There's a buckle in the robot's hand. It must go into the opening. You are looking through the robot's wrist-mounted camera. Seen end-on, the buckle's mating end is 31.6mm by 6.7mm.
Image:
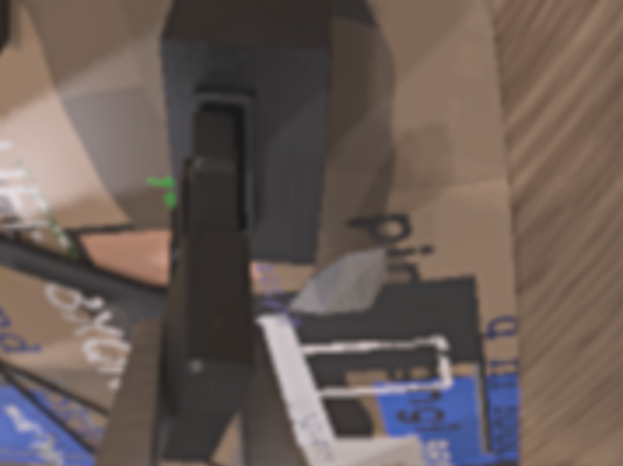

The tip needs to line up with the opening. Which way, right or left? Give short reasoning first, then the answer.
Tip at [199, 168], opening at [225, 172]
Gap along the axis ≈ 3.6 mm
Pushed straight in, it lands at [202, 154]
Its miss has a component of 25.7 px left
Scale that way ≈ 5.61 px/mm
Offset = 25.7 / 5.61 = 4.6 mm
Answer: right
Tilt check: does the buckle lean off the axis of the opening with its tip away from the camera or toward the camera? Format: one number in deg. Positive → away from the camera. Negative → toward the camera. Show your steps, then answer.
If it were straight, the buckle would be seen about 46° from end-on
It's seen about 50° from end-on
Its back end leans 50 - 46 = 4° away from the camera, so its tip points toward the camera
Answer: -4
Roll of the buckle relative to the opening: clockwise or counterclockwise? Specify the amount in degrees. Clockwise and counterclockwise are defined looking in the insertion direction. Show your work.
Across its tip, its midline runs from [180, 166] to [218, 170]
Matched to the opening, that would run from [180, 169] to [218, 167]
So it's rolled about 13° clockwise
Answer: clockwise, 13°
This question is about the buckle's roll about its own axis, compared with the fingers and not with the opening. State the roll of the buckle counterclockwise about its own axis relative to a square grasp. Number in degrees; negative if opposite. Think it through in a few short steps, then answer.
Across its tip, its midline runs from [180, 166] to [218, 170]
Square in the fingers, that would run from [180, 168] to [218, 168]
So it's rolled about 9° clockwise
Answer: -9
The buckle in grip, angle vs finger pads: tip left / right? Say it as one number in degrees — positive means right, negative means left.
0
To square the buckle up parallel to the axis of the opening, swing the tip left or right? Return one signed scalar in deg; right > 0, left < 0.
+10
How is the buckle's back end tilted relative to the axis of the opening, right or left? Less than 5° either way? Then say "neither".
right
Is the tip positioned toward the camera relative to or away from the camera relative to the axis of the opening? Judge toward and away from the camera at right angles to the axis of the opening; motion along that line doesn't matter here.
toward
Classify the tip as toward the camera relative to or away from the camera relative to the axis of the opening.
toward
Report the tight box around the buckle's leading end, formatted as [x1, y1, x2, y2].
[169, 110, 233, 218]
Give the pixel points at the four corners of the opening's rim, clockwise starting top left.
[198, 101], [245, 104], [248, 233], [207, 230]
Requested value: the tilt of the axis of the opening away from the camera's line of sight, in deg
46°
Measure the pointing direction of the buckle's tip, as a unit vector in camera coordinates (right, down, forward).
[0.00, -0.67, 0.74]
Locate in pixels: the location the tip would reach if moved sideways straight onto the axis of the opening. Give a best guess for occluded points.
[222, 186]
